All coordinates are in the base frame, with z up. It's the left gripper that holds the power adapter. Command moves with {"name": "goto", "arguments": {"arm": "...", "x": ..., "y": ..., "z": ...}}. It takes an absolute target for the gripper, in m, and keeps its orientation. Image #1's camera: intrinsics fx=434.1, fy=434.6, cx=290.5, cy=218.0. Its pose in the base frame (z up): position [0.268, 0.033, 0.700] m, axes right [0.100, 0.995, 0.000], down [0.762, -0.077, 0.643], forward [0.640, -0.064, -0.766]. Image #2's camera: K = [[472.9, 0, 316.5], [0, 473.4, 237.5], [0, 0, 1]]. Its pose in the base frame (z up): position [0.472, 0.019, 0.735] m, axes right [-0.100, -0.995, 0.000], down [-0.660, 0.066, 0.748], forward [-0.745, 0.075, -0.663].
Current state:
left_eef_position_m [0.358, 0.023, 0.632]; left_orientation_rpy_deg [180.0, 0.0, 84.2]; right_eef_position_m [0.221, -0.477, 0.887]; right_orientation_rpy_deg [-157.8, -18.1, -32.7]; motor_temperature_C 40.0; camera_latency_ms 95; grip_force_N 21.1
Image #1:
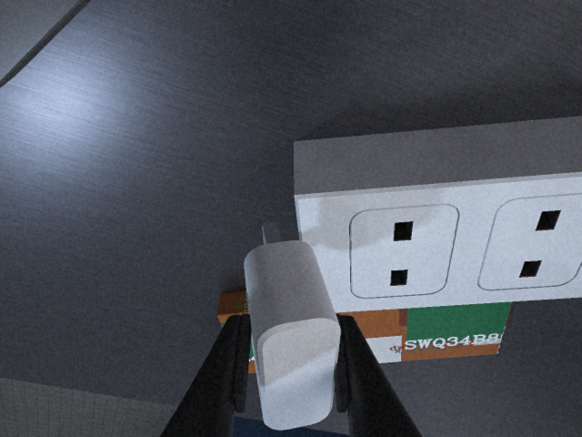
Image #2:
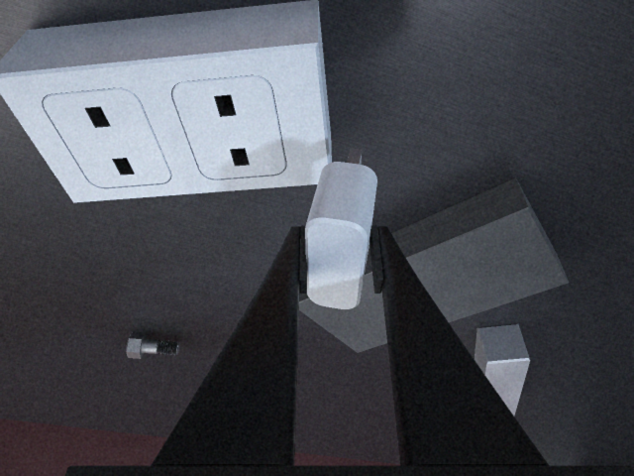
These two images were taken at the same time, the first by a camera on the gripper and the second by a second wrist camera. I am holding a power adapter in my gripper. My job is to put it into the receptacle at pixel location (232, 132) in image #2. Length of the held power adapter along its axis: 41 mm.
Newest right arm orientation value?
[-157.8, -18.1, -32.7]
